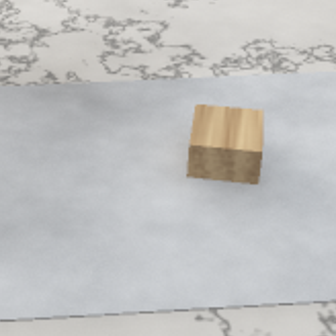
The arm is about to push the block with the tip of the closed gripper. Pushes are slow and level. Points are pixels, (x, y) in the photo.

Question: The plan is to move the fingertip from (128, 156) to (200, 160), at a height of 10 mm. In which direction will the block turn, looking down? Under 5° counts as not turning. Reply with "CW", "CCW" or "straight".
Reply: CCW
